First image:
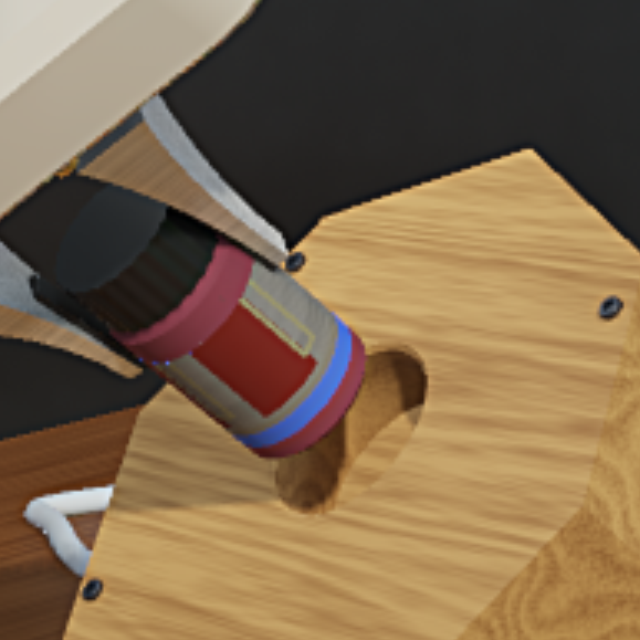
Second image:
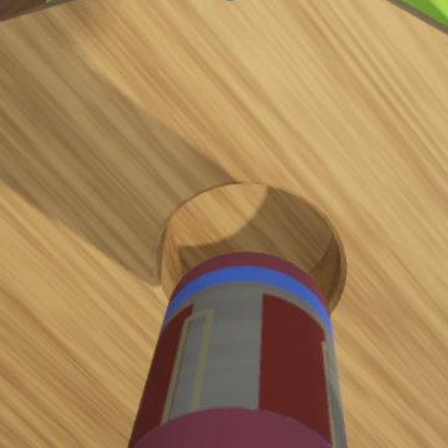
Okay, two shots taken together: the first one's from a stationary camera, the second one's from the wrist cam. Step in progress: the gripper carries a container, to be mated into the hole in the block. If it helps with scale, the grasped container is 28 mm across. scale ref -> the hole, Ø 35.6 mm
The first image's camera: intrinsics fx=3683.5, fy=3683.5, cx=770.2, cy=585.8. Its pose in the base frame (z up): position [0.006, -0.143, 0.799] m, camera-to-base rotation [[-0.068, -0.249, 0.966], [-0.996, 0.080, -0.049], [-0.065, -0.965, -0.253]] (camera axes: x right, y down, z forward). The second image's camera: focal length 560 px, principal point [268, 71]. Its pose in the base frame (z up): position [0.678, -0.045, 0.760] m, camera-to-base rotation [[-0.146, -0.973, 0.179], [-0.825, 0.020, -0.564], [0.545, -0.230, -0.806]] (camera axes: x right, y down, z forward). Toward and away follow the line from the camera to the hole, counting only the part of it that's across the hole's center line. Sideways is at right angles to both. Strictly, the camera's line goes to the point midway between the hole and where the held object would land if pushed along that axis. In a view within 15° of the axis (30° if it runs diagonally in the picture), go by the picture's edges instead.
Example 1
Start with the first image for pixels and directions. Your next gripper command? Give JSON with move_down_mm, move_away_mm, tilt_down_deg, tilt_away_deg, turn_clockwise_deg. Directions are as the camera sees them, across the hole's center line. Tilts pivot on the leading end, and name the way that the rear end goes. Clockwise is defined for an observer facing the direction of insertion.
{"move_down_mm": 0.0, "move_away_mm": 1.7, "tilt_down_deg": 0, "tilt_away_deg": 0, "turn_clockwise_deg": 0}
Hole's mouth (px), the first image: [346, 428]
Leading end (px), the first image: [312, 399]
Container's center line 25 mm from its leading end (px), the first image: [218, 319]
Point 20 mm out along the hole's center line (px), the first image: [273, 367]
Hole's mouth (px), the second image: [248, 270]
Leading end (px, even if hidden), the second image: [248, 315]
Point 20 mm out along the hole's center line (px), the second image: [241, 349]
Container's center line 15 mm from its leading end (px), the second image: [243, 385]
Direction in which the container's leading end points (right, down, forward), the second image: [0.02, -0.27, 0.96]
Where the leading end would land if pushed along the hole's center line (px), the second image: [251, 277]
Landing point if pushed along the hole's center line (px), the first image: [350, 431]
